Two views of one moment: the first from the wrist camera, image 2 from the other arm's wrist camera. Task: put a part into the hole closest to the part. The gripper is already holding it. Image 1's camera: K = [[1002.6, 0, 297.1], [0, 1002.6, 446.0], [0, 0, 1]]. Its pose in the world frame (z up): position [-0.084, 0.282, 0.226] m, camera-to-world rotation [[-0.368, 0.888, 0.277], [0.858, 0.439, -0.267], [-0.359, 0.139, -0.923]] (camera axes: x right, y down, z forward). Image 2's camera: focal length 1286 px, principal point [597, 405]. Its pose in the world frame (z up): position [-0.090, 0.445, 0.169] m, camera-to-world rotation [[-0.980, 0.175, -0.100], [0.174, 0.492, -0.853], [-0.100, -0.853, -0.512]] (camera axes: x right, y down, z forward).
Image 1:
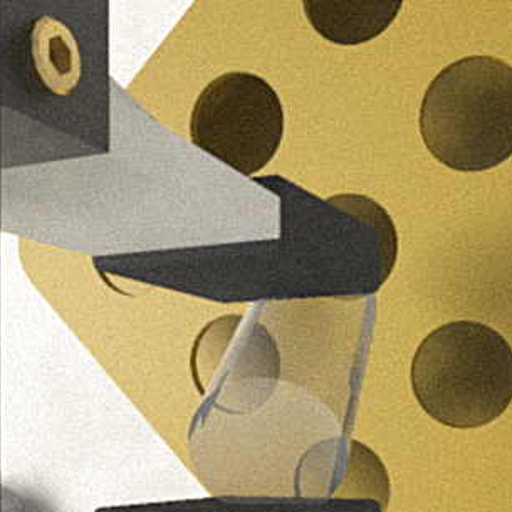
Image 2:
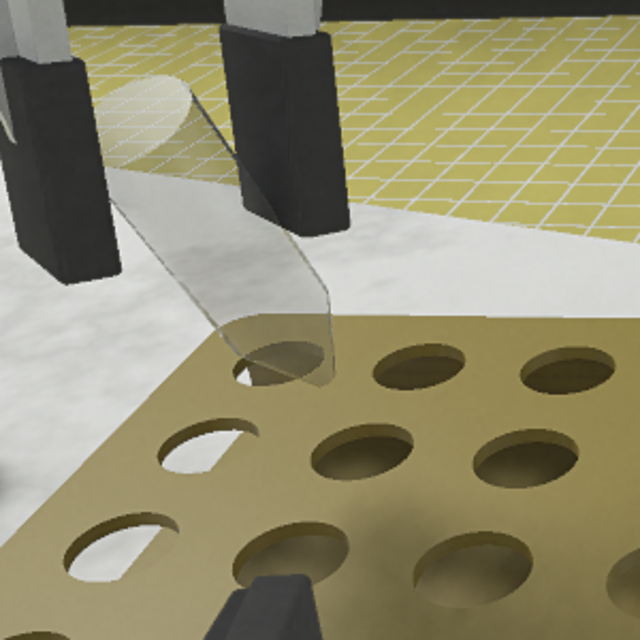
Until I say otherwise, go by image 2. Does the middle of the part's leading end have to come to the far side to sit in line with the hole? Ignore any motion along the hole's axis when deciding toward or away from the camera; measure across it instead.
yes
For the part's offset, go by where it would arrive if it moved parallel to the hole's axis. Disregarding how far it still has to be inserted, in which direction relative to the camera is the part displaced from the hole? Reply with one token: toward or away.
toward
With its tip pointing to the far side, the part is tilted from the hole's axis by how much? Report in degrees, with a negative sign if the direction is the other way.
+18
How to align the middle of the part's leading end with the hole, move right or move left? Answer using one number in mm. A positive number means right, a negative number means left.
+3.9
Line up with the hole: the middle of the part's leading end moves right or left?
right
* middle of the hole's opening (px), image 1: [346, 247]
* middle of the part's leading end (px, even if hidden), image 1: [329, 271]
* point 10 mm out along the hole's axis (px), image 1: [330, 244]
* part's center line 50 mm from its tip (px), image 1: [285, 396]
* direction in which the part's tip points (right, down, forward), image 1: [0.15, -0.49, 0.86]
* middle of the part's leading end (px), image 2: [323, 376]
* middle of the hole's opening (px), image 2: [362, 450]
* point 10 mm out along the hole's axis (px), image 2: [352, 408]
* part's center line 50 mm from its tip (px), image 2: [183, 190]
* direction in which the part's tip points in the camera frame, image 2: [0.28, 0.58, 0.77]
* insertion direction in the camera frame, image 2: [0.10, 0.85, 0.51]
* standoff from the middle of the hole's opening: 21.2 mm
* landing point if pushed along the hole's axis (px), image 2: [345, 468]
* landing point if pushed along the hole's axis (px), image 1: [364, 273]
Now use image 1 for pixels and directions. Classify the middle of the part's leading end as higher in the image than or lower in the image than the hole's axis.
lower
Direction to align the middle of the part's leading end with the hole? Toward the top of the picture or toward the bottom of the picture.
up
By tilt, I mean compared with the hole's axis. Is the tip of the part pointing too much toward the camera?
No
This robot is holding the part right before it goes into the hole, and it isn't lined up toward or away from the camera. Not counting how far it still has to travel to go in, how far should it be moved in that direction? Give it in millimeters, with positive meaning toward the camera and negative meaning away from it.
-4.2 mm
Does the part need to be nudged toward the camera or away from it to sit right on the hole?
Away from it
